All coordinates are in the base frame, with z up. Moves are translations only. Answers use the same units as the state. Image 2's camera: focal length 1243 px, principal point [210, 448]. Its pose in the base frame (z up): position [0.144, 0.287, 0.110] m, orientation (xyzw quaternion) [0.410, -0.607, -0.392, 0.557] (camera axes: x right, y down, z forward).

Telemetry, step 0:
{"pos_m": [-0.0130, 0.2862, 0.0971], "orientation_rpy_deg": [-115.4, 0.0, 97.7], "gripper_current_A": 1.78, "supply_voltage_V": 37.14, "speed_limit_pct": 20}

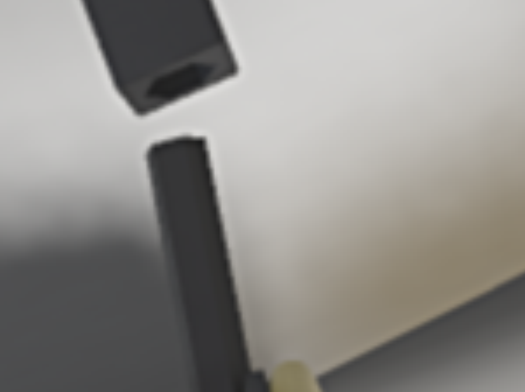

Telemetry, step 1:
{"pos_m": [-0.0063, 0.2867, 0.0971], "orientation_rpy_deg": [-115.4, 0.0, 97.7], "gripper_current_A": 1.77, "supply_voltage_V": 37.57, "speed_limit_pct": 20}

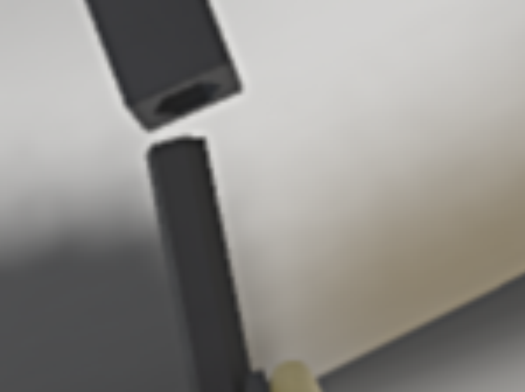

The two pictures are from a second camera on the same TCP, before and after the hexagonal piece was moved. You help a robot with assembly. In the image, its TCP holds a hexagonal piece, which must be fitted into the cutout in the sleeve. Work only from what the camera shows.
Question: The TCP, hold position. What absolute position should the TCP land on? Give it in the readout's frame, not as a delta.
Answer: [-0.0063, 0.2867, 0.0971]

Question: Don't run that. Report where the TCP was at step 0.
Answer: [-0.0130, 0.2862, 0.0971]
